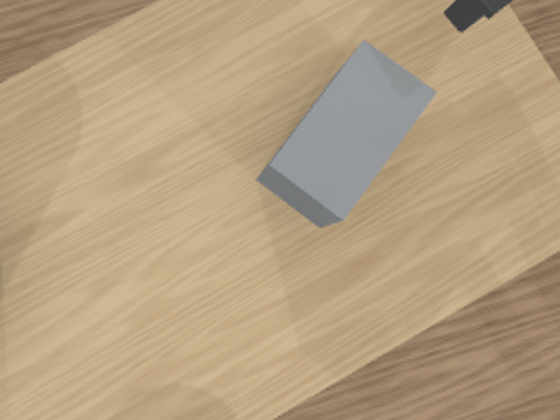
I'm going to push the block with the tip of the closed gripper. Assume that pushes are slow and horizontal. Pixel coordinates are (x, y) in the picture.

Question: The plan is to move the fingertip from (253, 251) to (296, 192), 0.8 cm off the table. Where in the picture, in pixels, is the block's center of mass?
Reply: (340, 138)

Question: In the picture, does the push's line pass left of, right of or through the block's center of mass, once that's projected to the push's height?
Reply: Through it

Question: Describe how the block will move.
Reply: It slides along with almost no turn.
